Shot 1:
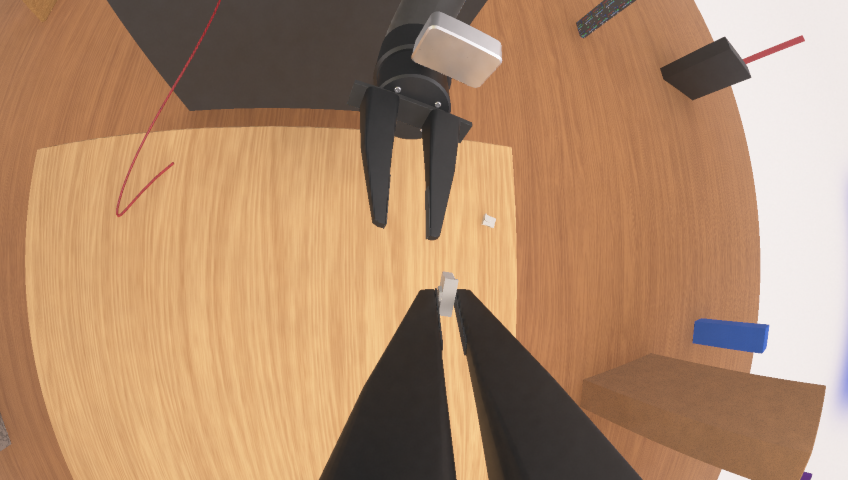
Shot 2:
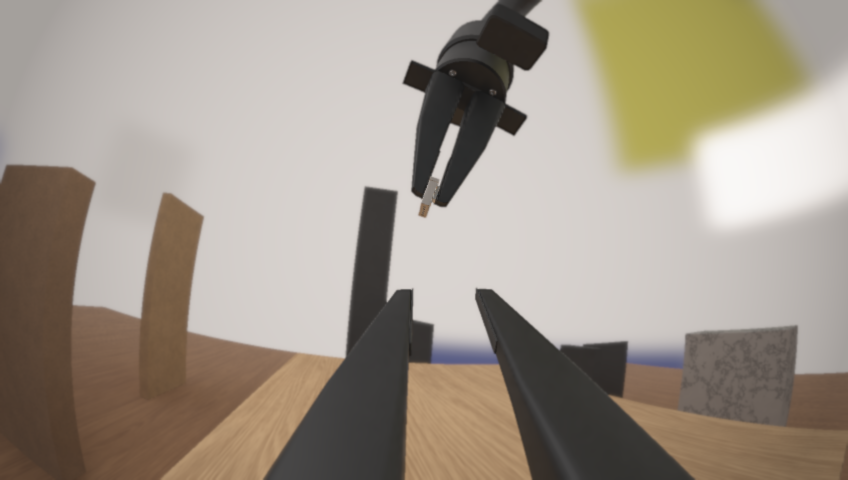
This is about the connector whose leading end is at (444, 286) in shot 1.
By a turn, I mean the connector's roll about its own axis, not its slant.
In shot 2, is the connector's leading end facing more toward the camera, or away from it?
Toward

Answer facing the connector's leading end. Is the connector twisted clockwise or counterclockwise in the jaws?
Counterclockwise
